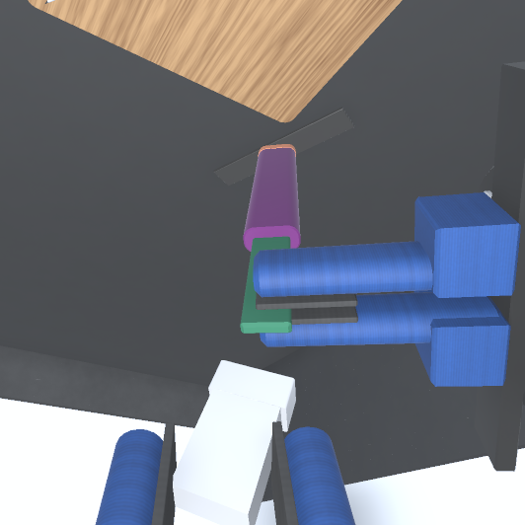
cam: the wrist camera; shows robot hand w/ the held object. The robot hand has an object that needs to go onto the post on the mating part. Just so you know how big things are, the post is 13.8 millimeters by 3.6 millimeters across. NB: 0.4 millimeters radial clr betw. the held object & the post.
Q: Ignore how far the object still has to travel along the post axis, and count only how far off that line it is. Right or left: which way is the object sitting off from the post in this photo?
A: left
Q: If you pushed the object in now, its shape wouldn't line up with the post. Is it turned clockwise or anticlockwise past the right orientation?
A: It's turned clockwise past it.
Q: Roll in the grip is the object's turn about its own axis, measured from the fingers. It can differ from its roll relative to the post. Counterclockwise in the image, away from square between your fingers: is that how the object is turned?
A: Yes
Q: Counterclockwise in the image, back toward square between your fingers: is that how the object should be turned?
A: No
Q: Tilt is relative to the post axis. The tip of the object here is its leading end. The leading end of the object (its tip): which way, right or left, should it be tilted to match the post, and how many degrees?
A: Left, 13.9°
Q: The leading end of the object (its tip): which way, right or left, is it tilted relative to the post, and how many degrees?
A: Right, 13.9°
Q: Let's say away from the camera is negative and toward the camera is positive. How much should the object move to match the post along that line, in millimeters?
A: +4 mm
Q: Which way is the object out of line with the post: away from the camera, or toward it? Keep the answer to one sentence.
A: It is out of line away from the camera.
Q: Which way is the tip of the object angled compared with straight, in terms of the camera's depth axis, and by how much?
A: Toward the camera, 8.9°
